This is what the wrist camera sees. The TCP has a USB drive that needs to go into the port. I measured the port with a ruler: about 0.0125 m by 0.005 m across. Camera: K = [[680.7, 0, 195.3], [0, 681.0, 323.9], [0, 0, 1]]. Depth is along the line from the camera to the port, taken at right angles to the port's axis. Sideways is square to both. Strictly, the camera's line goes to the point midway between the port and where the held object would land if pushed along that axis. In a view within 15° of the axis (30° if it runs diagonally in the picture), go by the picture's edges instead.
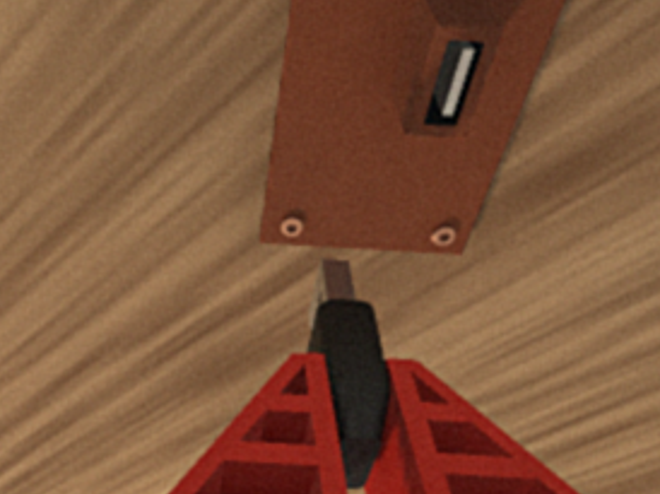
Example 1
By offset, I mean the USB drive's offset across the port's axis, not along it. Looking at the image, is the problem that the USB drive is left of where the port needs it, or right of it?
It's left of it.
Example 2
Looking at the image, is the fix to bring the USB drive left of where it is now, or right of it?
The fix is to bring it right.
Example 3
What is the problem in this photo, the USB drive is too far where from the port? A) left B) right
A
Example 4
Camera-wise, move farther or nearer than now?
Nearer
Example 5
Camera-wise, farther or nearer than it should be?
Farther
